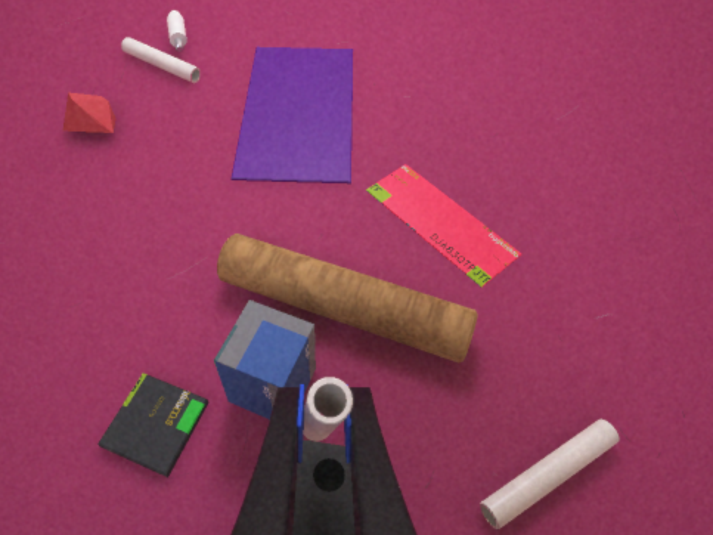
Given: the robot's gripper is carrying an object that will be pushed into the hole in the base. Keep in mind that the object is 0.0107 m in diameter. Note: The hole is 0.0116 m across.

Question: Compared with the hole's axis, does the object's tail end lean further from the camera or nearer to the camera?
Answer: nearer

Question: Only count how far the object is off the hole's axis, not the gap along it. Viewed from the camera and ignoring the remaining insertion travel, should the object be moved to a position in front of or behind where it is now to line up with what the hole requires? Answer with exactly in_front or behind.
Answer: in_front

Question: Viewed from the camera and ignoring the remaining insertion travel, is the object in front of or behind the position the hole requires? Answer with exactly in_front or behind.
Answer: behind
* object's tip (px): (316, 424)
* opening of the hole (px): (329, 474)
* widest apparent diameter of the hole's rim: 33 px
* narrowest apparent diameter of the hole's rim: 32 px
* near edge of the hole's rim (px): (329, 491)
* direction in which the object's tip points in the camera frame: [-0.06, 0.39, 0.92]

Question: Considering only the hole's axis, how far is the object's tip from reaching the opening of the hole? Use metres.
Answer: Unclear from nearly end-on: roughly 0.0200 to 0.0430 m. A look from the side would help.
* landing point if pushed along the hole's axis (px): (317, 448)
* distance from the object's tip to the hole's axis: 0.0103 m
